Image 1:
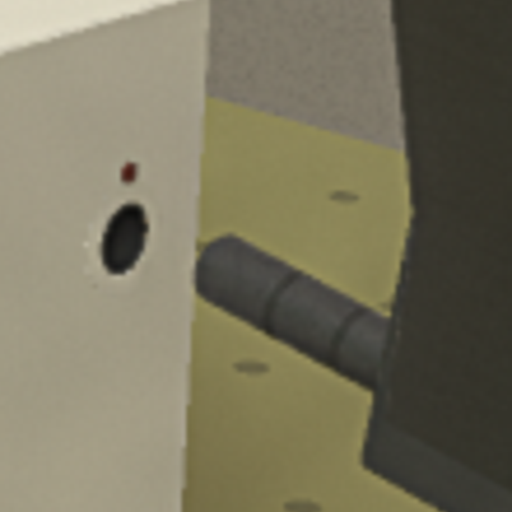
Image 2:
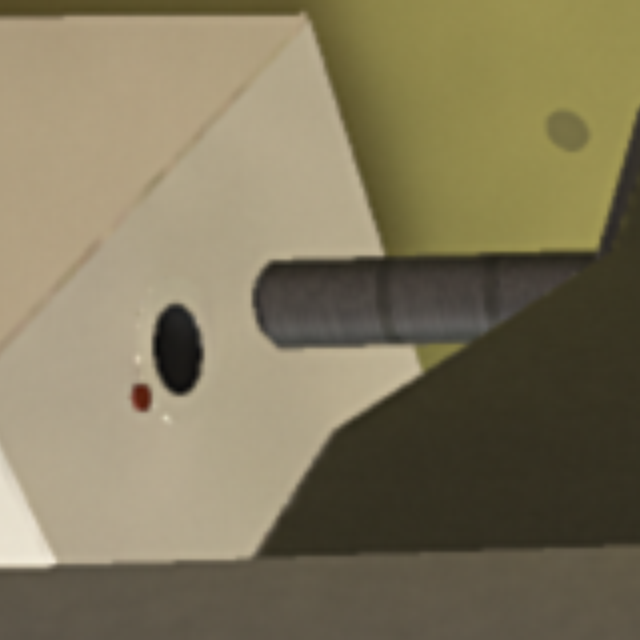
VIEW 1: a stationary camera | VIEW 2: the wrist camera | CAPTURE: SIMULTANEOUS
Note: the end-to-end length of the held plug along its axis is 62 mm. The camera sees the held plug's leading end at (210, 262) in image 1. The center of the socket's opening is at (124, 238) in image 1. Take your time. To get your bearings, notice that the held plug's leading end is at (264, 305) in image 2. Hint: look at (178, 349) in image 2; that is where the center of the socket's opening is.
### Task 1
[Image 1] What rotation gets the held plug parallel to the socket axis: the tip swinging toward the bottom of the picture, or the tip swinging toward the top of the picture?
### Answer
Down
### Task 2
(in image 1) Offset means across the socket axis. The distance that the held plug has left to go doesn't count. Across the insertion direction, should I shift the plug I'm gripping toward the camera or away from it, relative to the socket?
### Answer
I should shift it toward the camera.
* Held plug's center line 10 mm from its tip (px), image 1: (295, 309)
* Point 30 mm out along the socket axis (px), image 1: (399, 326)
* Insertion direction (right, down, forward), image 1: [-0.78, -0.19, 0.60]
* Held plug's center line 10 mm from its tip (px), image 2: (404, 300)
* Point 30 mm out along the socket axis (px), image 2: (572, 355)
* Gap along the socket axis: 7.3 mm
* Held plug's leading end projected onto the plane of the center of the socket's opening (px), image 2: (169, 304)
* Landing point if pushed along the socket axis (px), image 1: (146, 242)
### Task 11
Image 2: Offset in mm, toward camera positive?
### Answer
0.8 mm
